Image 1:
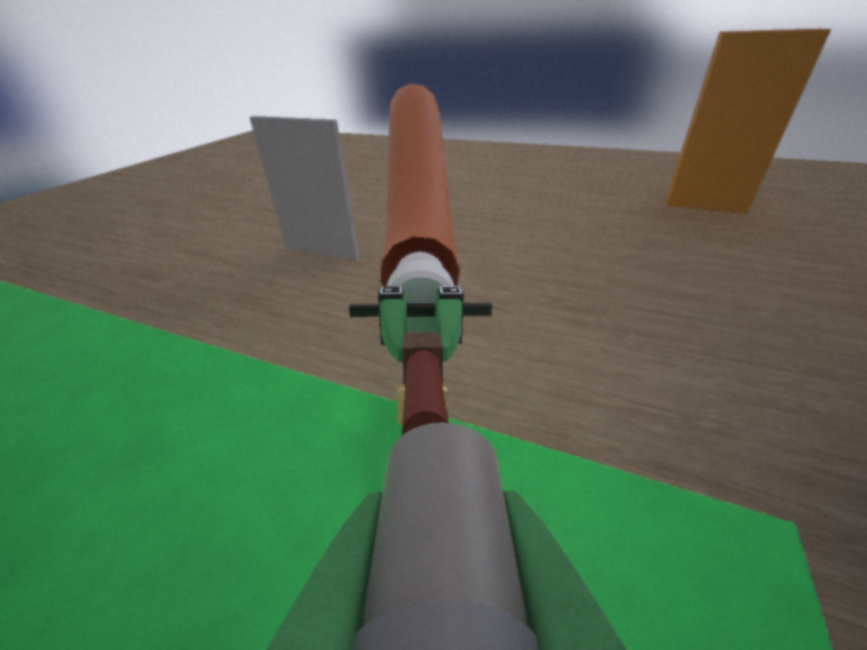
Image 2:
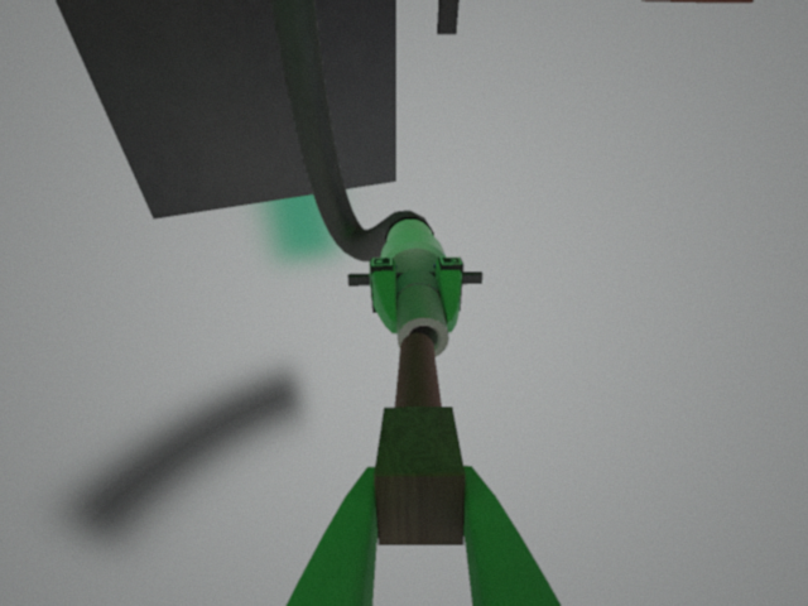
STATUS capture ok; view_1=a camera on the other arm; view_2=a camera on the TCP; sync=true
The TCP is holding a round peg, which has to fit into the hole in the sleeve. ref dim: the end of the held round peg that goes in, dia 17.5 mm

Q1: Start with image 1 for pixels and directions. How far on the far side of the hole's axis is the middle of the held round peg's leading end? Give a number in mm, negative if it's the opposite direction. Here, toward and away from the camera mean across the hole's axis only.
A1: 13

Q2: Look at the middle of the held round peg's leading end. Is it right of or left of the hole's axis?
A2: Left

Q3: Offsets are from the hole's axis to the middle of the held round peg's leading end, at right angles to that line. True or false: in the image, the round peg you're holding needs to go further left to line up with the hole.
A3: False

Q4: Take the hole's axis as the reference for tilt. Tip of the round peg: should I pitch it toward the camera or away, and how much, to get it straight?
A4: Away, 13°
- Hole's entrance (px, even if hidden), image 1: (442, 465)
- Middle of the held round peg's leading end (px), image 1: (426, 433)
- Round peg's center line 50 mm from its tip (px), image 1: (423, 382)
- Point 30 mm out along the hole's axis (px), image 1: (441, 400)
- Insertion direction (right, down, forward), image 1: [-0.01, 0.44, -0.90]
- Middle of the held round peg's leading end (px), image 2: (417, 348)
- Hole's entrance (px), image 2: (423, 339)
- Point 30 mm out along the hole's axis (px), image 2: (427, 371)
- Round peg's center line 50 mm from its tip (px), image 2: (418, 398)
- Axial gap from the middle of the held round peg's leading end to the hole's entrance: 27 mm
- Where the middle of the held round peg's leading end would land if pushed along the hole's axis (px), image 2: (414, 321)
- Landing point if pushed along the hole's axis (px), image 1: (423, 496)

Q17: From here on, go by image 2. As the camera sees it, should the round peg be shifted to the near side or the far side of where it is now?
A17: the far side
